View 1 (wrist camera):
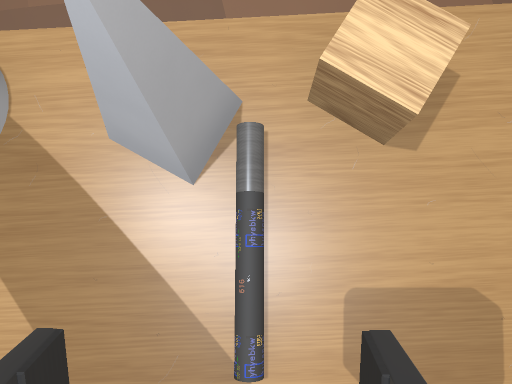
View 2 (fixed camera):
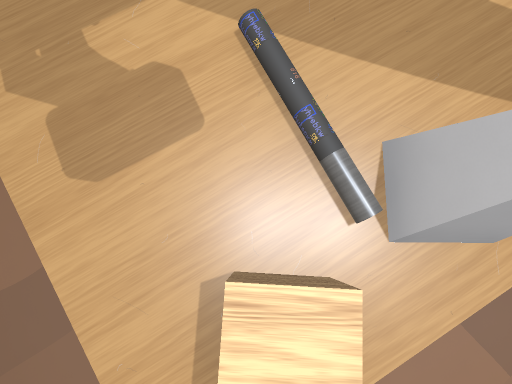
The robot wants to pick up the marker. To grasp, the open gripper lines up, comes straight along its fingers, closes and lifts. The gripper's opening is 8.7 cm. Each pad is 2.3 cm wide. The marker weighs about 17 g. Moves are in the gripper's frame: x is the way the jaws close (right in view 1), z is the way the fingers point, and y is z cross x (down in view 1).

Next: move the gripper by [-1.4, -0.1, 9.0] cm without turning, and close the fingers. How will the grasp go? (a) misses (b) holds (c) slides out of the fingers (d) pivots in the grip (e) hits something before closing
a

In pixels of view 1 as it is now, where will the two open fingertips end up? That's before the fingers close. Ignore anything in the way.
[124, 255] and [291, 255]
